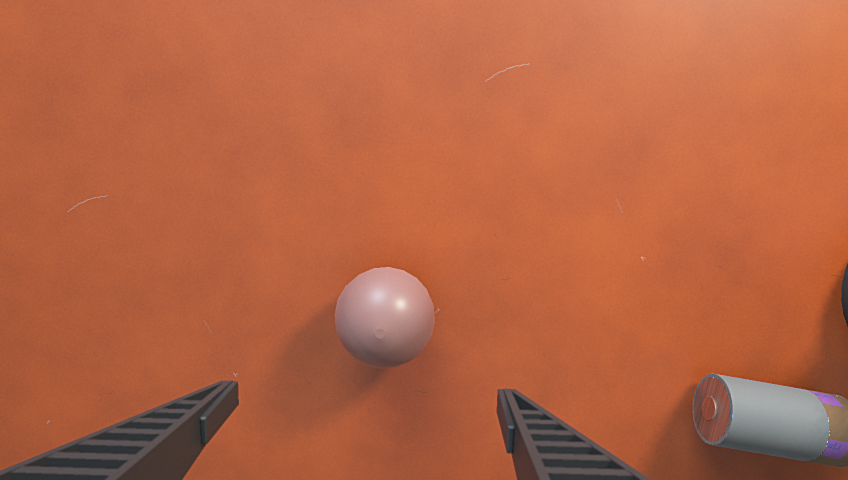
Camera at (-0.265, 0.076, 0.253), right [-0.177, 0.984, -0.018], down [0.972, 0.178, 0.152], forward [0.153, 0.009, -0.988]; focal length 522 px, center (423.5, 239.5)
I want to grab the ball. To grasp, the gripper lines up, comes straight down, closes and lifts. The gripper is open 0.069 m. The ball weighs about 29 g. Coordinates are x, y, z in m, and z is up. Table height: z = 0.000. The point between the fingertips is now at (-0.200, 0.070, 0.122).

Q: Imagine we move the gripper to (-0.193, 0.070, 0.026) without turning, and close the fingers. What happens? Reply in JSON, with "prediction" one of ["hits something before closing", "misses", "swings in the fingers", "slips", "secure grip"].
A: {"prediction": "secure grip"}

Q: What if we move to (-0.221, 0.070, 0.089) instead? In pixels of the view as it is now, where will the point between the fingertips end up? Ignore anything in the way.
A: (390, 291)

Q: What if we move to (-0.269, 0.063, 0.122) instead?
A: (384, 135)

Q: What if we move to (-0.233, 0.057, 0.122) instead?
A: (338, 270)

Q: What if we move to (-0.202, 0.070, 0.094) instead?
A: (379, 352)

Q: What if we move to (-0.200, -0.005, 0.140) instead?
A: (40, 375)

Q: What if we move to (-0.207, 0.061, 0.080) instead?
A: (360, 319)

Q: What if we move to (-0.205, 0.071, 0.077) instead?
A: (388, 327)
